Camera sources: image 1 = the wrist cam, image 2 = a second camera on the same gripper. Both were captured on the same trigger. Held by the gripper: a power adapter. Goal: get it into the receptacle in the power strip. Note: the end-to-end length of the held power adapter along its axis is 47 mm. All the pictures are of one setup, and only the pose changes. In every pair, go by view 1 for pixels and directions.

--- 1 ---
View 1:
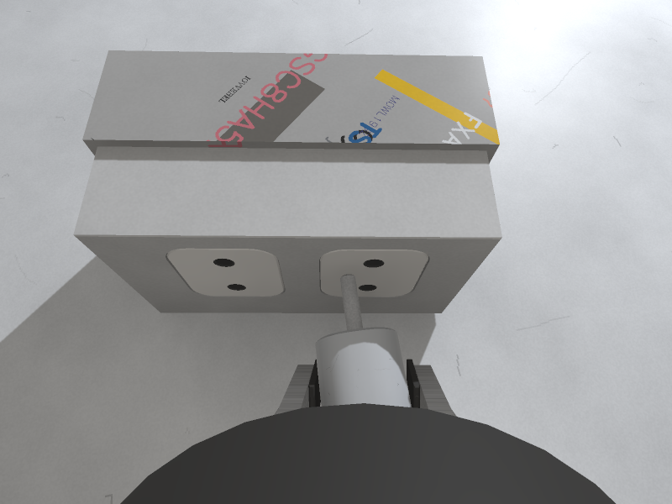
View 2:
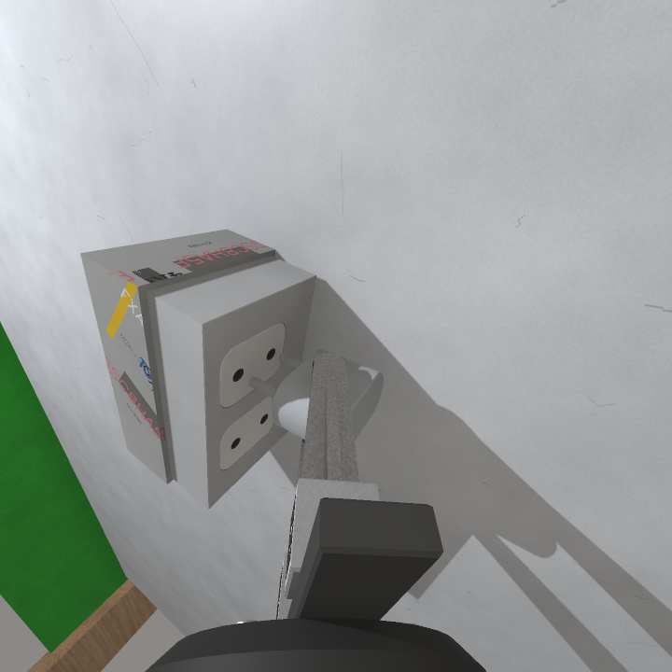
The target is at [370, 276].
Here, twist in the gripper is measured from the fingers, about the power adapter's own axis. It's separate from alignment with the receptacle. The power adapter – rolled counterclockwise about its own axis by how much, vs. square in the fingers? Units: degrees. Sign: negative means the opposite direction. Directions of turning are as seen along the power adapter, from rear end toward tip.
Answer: +1

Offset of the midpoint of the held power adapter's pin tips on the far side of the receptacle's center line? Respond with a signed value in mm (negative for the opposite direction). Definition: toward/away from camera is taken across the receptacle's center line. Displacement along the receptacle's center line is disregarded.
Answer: +6.2

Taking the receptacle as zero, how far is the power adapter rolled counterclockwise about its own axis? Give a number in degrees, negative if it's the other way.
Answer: +6

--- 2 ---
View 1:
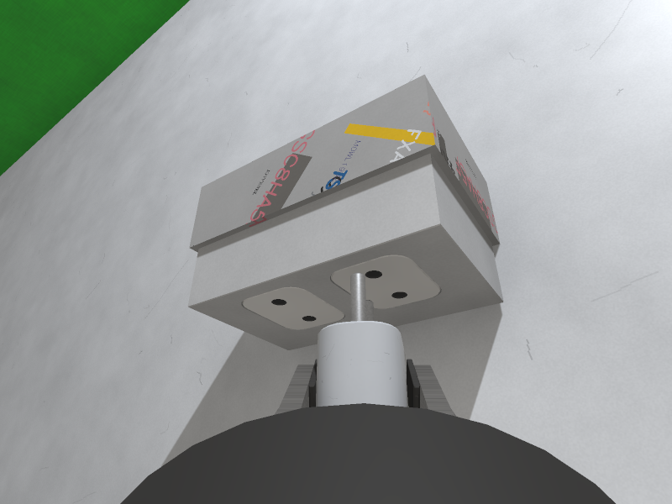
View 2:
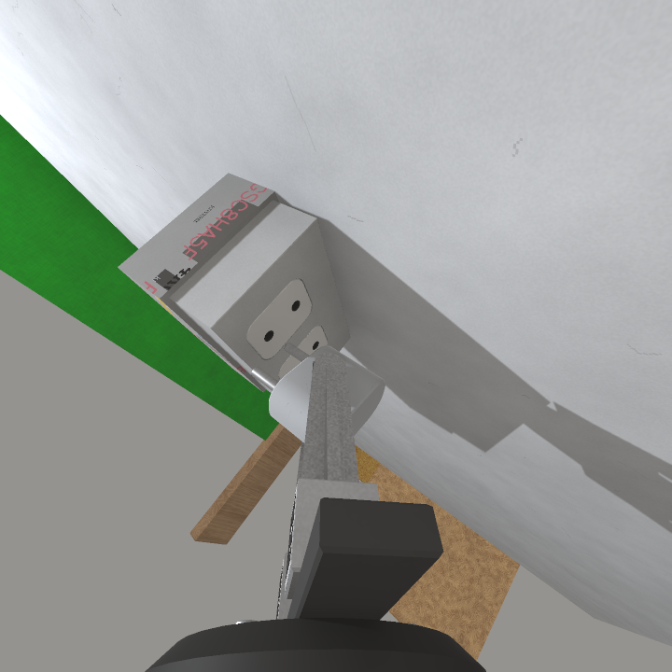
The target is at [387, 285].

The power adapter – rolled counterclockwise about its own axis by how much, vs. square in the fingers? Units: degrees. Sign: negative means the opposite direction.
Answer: +8

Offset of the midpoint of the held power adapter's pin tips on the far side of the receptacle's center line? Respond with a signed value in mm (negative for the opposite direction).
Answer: -14.8

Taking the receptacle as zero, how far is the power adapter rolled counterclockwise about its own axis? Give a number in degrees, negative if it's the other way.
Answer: -22

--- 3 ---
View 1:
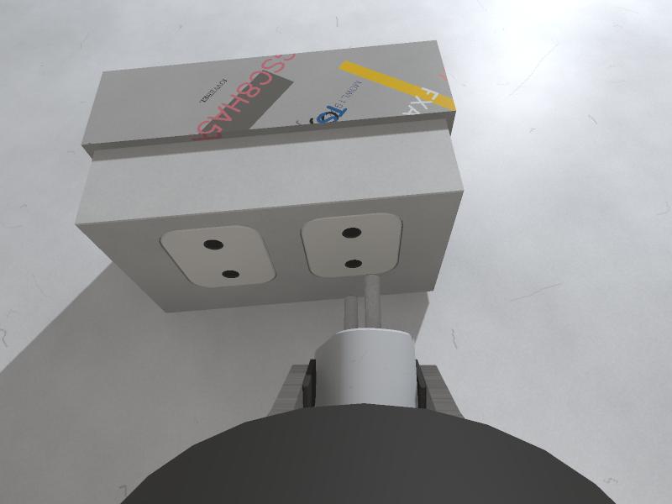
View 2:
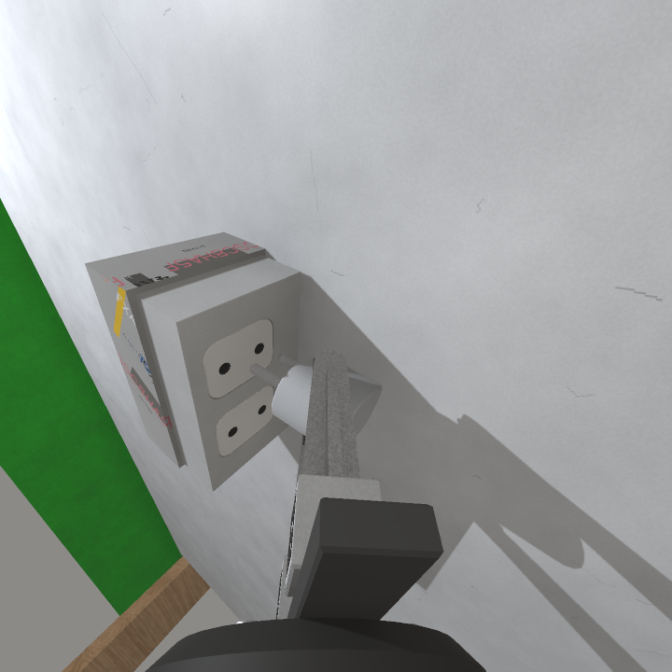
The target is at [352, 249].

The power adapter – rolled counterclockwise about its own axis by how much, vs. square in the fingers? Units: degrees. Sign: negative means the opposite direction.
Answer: -20

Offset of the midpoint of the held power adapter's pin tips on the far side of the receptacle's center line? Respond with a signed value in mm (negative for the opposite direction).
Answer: +4.2

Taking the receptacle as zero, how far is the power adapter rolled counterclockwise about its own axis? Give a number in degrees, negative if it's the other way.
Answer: -20
